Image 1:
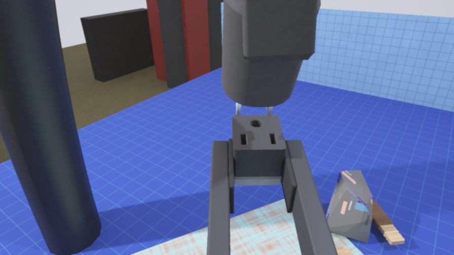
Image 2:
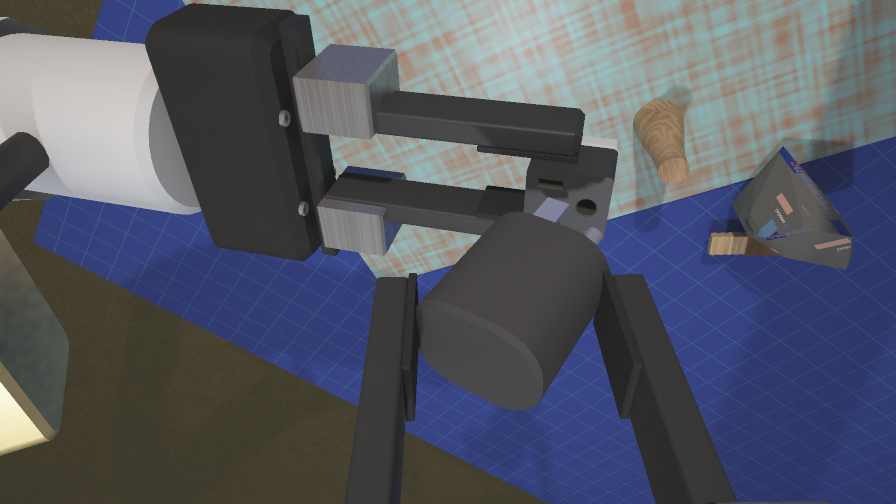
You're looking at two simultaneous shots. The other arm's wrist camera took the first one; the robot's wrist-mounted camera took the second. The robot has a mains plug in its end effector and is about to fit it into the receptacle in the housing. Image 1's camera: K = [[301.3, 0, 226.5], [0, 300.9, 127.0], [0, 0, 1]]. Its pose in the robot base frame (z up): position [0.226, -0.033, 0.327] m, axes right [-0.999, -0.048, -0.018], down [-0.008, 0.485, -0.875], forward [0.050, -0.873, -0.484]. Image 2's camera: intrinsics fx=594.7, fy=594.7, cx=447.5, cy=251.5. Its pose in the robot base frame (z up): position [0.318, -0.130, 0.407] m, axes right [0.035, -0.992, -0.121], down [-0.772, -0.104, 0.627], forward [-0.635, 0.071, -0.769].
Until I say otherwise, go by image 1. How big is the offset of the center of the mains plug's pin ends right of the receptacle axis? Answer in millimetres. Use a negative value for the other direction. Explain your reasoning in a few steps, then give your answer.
Leading end at (252, 101), receptacle at (257, 131)
Gap along the axis ≈ 13.4 mm
Pushed straight in, it lands at (251, 125)
Its miss has a component of 6.7 px left
Scale that way ≈ 2.22 px/mm
Offset = 6.7 / 2.22 = 3.0 mm
Answer: -3.0

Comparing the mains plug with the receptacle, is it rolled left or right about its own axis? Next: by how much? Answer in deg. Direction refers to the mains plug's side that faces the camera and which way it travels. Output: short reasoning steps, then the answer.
Across its leading end, its midline runs from (235, 101) to (268, 101)
Matched to the receptacle, that would run from (235, 101) to (268, 101)
So it's rolled about 0°
Answer: 0 degrees

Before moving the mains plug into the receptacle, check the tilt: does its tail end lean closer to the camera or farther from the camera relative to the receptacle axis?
Closer

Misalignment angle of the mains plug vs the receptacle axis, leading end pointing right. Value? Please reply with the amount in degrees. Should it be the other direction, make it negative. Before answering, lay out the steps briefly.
Leading end at (252, 101)
20 mm back along its center line: (257, 67)
If it were straight, that would be at (254, 58)
The difference has a component of 3.9 px right
At about 2.63 px/mm, that's 3.9 / 2.63 = 1.5 mm
Its tail end leans asin(1.5 / 20) = 4° that way, so its leading end points left
Answer: -4

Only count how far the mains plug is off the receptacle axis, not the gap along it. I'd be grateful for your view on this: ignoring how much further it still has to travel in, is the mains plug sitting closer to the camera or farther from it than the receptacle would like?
farther
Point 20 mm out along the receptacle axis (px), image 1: (260, 92)
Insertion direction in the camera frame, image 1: [0.01, 0.78, 0.62]
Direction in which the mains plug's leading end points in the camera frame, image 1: [-0.03, 0.57, 0.82]
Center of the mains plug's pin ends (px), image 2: (574, 226)
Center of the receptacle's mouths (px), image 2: (565, 205)
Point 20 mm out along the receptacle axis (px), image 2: (555, 246)
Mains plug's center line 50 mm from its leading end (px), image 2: (479, 349)
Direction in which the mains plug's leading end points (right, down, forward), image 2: [0.55, -0.57, 0.61]
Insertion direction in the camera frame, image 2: [0.28, -0.61, 0.74]
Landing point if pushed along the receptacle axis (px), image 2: (580, 199)
